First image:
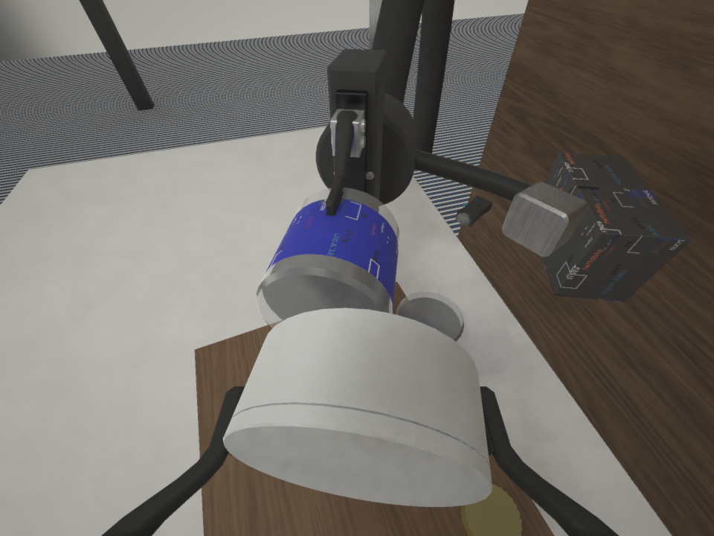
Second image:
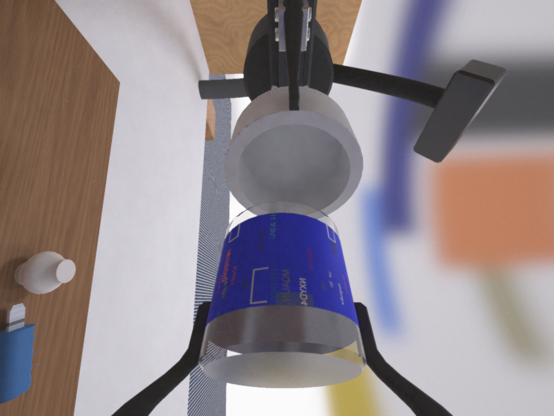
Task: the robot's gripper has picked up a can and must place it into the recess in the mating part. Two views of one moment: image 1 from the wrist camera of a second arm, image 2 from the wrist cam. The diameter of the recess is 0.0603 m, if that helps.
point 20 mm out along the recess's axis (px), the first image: (373, 325)
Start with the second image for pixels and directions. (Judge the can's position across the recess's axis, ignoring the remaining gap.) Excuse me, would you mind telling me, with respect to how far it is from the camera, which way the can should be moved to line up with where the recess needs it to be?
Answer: Nearer the camera
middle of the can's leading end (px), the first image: (321, 320)
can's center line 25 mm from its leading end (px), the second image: (282, 282)
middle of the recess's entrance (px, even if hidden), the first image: (366, 373)
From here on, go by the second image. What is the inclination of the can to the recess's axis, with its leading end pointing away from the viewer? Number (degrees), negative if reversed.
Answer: 0
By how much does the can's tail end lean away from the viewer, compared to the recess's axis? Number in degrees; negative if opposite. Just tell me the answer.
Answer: 0
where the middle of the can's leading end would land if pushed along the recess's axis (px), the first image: (306, 372)
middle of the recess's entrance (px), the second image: (293, 178)
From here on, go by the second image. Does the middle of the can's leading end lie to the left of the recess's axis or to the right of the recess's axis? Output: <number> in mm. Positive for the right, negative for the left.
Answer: -6.7
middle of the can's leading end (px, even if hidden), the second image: (282, 239)
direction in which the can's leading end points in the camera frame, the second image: [0.01, -0.70, 0.71]
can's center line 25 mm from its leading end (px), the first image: (334, 277)
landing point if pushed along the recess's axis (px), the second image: (282, 207)
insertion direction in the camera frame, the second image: [0.01, -0.70, 0.71]
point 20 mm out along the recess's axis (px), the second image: (294, 203)
